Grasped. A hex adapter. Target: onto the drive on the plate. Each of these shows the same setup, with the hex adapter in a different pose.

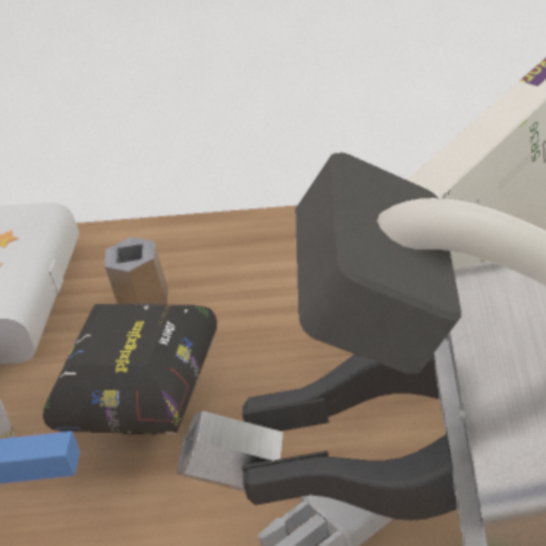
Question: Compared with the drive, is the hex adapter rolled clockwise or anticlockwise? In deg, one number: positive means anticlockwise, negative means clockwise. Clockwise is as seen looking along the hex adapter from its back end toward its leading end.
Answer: 6
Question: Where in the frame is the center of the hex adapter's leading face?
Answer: (189, 442)
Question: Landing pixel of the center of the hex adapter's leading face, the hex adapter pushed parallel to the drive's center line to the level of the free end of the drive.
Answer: (71, 455)

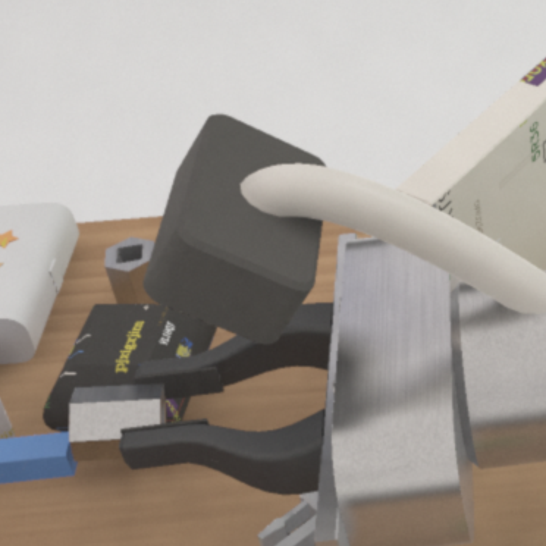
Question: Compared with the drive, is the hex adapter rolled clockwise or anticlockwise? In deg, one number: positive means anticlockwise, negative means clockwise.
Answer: -20
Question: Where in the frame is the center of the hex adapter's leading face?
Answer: (73, 424)
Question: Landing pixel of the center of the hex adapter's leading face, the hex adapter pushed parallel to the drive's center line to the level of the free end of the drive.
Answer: (67, 425)

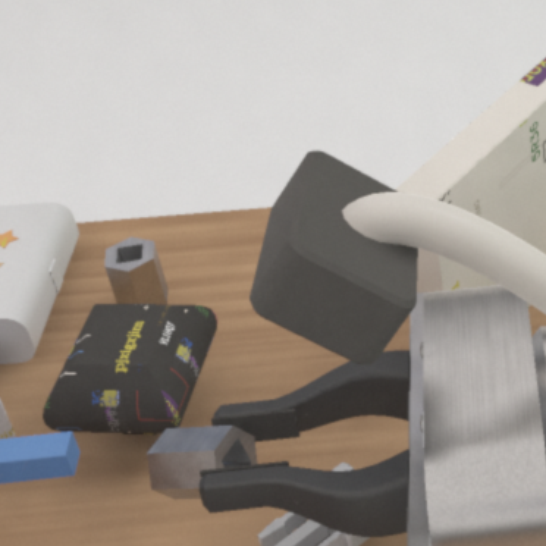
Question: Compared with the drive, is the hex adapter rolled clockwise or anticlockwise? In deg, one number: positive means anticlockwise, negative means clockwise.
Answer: -8
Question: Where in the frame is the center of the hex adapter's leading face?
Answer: (169, 464)
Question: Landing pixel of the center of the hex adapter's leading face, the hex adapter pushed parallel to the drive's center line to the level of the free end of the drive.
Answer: (80, 473)

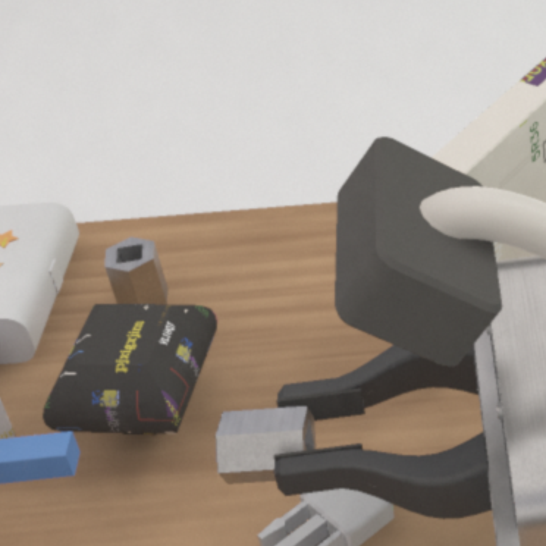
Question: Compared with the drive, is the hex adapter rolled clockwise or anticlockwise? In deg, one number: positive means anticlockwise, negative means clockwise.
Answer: -8
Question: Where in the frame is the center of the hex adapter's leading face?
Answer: (224, 448)
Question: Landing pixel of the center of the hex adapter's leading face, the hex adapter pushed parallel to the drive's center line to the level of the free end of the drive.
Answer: (69, 465)

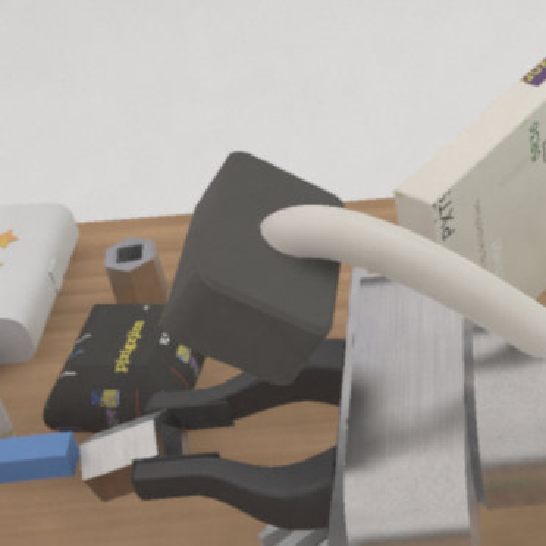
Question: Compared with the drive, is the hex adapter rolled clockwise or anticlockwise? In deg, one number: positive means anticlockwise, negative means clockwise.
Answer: 29
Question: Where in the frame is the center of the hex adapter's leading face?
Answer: (99, 467)
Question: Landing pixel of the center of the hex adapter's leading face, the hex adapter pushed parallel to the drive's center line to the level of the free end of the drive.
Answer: (79, 470)

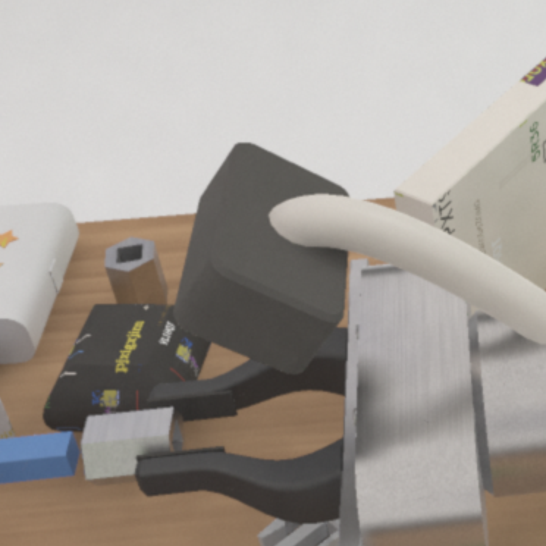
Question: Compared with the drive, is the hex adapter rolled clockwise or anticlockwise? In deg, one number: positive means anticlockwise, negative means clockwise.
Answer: 0
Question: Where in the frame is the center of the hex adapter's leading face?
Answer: (91, 451)
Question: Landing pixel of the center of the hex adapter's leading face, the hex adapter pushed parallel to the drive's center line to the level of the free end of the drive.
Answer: (72, 453)

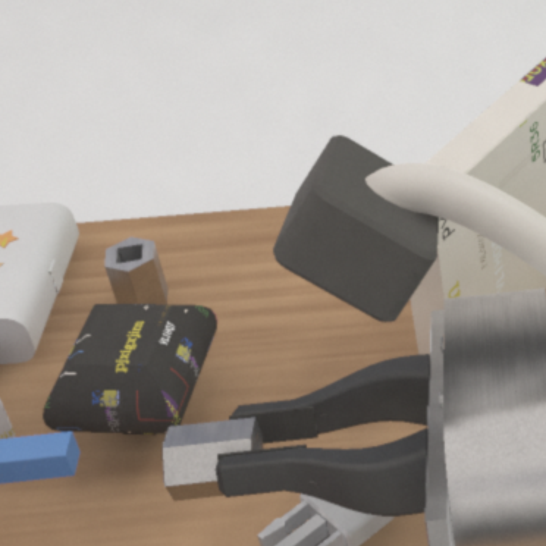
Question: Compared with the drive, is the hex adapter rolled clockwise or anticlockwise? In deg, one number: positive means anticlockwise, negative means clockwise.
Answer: -14
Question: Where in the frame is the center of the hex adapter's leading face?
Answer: (170, 464)
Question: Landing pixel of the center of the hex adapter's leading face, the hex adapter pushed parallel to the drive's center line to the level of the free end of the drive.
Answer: (65, 475)

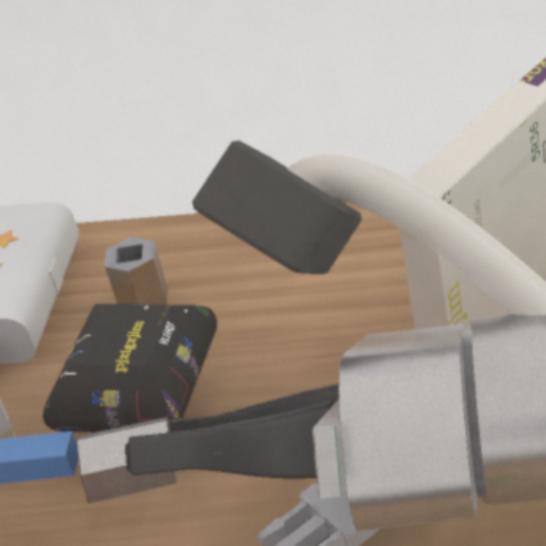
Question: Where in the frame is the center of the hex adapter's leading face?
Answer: (83, 469)
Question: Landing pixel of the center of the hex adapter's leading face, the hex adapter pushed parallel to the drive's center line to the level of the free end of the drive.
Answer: (69, 471)
